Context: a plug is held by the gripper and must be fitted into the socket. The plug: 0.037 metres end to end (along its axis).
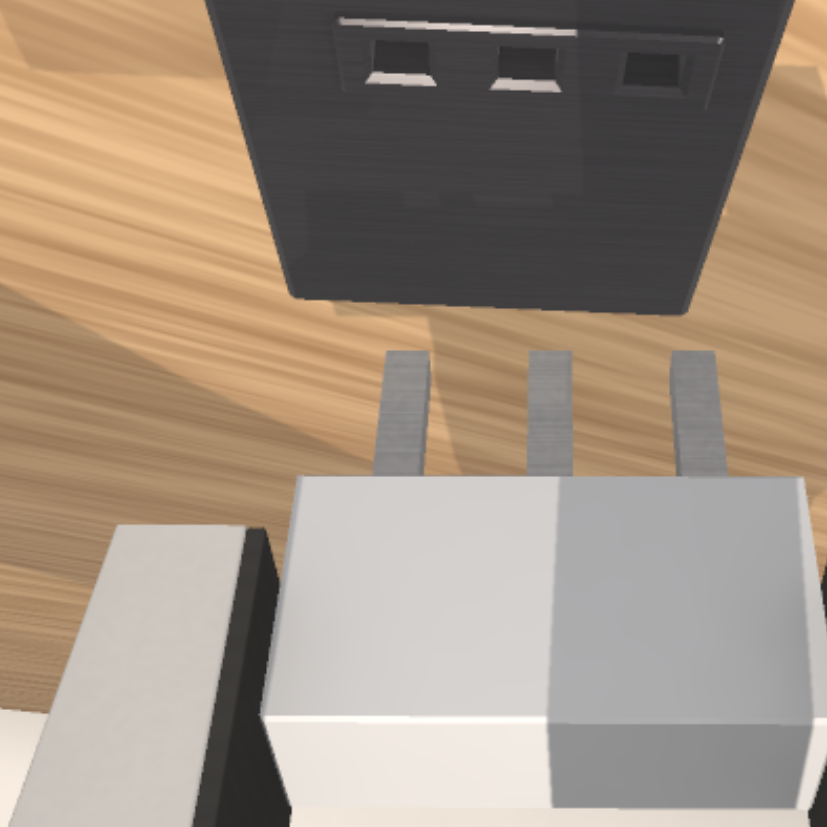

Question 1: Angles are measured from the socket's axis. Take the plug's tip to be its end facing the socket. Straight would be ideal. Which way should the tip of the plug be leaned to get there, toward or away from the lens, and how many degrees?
Toward the lens, 20°
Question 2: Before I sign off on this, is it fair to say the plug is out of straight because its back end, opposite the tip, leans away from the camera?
No
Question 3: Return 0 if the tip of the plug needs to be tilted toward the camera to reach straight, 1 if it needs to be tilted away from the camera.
0
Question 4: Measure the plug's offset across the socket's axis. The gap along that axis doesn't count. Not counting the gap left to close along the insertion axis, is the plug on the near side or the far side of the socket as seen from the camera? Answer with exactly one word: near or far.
near
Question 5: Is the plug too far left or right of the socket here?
right
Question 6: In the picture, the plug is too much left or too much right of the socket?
Too much right
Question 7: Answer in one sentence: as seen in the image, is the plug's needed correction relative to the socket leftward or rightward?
Its needed correction is leftward.
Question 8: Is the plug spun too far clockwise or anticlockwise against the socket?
anticlockwise
